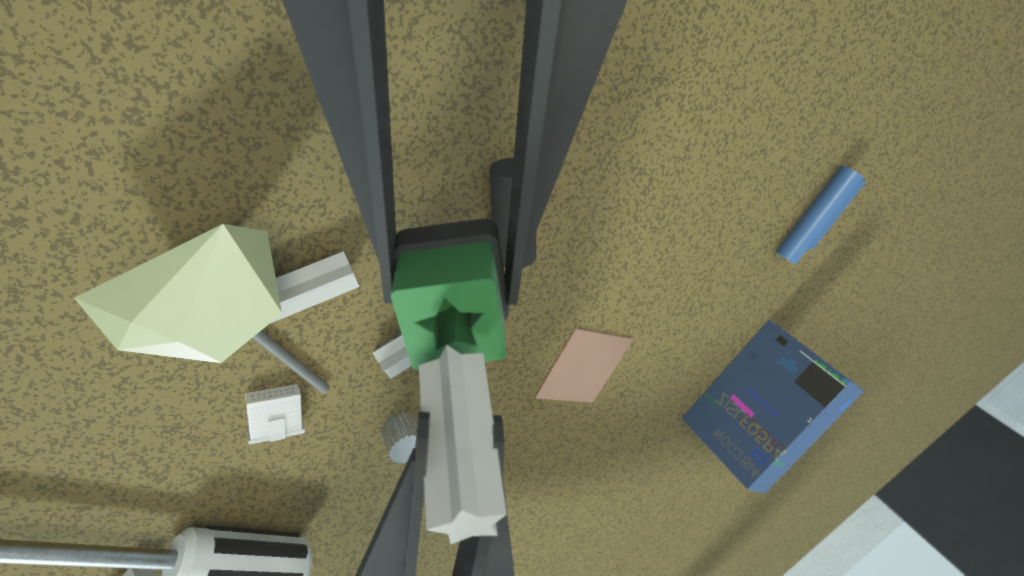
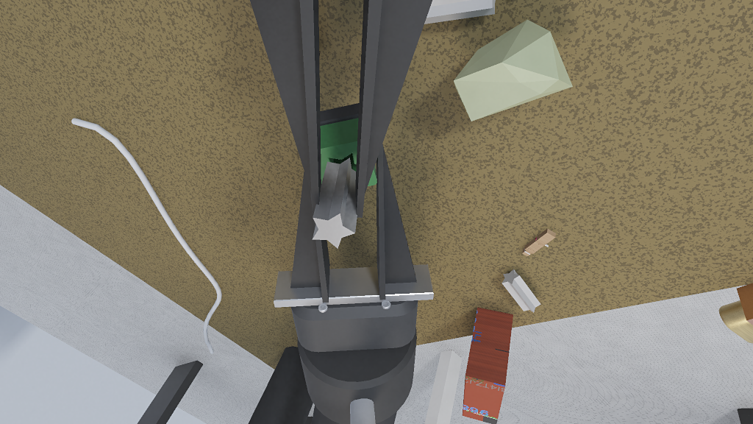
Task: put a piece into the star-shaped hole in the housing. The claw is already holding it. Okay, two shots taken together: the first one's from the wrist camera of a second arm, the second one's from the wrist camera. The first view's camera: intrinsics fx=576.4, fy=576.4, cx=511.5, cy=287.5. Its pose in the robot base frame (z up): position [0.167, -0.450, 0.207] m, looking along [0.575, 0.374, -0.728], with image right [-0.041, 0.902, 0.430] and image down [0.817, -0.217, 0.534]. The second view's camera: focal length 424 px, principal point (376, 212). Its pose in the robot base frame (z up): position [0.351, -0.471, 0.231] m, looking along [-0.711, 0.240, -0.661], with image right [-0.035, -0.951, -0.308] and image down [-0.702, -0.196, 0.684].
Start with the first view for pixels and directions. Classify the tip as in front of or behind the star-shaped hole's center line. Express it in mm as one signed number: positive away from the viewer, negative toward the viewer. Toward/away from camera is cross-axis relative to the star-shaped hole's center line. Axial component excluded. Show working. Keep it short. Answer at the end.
The first view: tip at (453, 365), star-shaped hole at (451, 326)
The second view: tip at (342, 173), star-shaped hole at (344, 168)
Let g be the gap along the axis, d the offset away from the first view's camera, and s the offset to the right in the first view
s ≈ 0.7 mm
In the first view it looks 8.1 mm out along the axis: 0.63 g + 0.78 d = 8.1
In the second view it looks 1.7 mm out along the axis: 0.63 g - 0.77 d + 0.01 s = 1.7
Solving: g = 7.7 mm, d = 4.1 mm
So: 4.1
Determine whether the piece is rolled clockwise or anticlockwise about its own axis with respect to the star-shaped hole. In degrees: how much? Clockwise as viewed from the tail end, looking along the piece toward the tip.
1° anticlockwise
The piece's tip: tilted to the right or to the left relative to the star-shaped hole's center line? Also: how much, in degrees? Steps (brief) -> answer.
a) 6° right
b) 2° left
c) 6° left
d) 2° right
Tip at (453, 365)
30 mm back along its center line: (466, 502)
If it were straight, that would be at (448, 487)
The difference has a component of 18.4 px to the right
At about 5.83 px/mm, that's 18.4 / 5.83 = 3.2 mm
Its tail end leans asin(3.2 / 30) = 6° that way, so its tip points to the left
So: c
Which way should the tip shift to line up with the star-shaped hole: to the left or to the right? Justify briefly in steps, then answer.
Tip at (453, 365), star-shaped hole at (451, 326)
Gap along the axis ≈ 7.8 mm
Pushed straight in, it lands at (453, 341)
Its miss has a component of 3.2 px to the right
Scale that way ≈ 4.56 px/mm
Offset = 3.2 / 4.56 = 0.7 mm
So: left
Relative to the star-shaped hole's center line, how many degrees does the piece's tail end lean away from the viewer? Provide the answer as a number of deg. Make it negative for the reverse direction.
10
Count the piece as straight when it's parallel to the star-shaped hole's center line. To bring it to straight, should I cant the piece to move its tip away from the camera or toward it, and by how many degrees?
Tip away from the camera, 10°
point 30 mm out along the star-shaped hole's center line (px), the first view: (446, 434)
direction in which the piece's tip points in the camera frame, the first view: [-0.15, -0.71, 0.69]
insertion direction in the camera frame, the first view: [-0.06, -0.58, 0.82]
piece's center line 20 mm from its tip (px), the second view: (336, 203)
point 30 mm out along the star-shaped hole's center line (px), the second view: (346, 224)
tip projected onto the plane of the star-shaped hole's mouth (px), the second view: (342, 160)
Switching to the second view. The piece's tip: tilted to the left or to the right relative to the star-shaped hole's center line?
right
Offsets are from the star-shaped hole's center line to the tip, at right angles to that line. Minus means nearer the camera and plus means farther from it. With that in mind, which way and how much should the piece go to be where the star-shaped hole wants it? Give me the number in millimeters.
+4.1 mm
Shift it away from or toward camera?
Away
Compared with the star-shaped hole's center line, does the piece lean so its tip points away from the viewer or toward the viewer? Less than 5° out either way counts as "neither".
away
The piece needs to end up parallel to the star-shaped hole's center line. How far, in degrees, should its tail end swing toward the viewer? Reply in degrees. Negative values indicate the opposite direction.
-10
